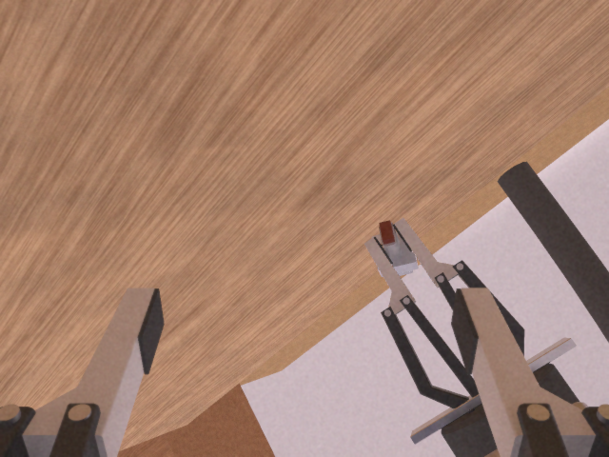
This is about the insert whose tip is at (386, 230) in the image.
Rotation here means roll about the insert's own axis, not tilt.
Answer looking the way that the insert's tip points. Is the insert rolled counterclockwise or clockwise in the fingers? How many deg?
19 degrees counterclockwise

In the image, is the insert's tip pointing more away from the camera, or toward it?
toward
